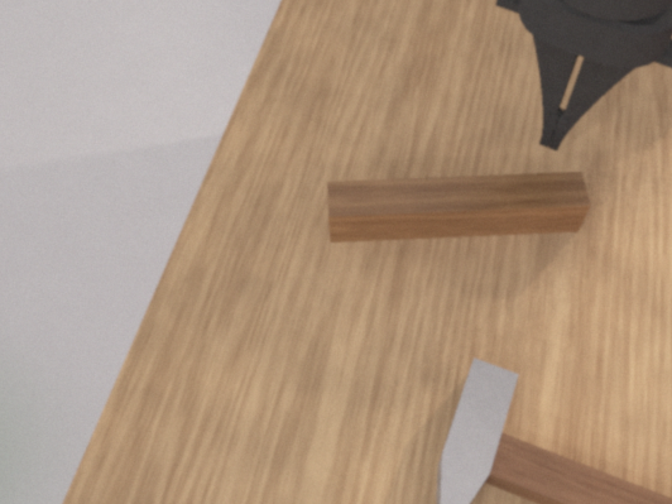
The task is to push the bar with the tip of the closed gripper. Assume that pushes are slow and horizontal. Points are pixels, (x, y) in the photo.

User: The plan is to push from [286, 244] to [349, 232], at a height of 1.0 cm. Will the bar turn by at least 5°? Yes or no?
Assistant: No

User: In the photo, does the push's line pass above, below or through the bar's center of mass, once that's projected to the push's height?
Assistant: Through it

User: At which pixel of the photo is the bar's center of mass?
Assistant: [455, 207]
